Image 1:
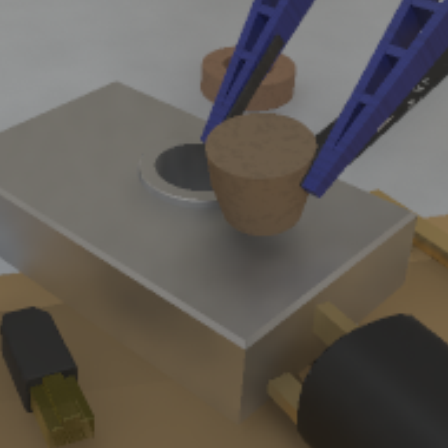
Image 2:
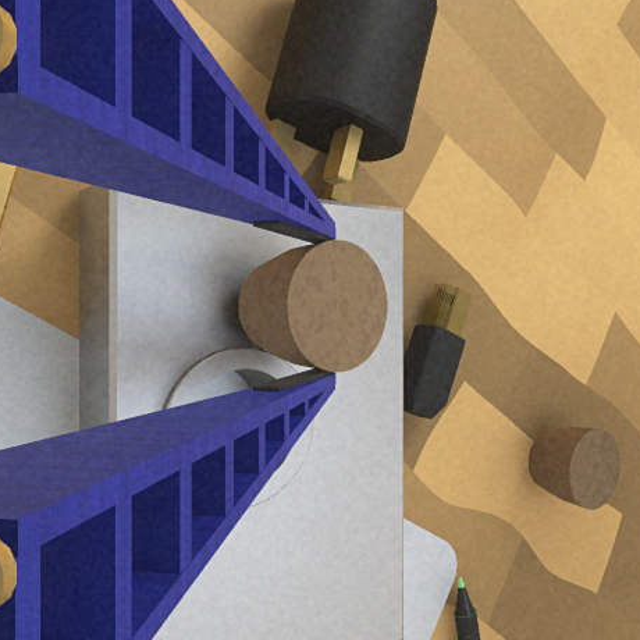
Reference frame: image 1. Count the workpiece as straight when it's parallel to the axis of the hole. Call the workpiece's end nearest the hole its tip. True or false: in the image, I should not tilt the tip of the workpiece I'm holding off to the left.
False

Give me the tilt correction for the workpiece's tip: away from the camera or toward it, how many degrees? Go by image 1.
Toward the camera, 7°

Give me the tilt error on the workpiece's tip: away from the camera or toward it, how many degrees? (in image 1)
Away from the camera, 7°

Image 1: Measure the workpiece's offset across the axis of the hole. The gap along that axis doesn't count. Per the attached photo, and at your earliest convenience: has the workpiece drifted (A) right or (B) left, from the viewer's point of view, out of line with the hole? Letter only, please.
A

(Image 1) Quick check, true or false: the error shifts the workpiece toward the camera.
True
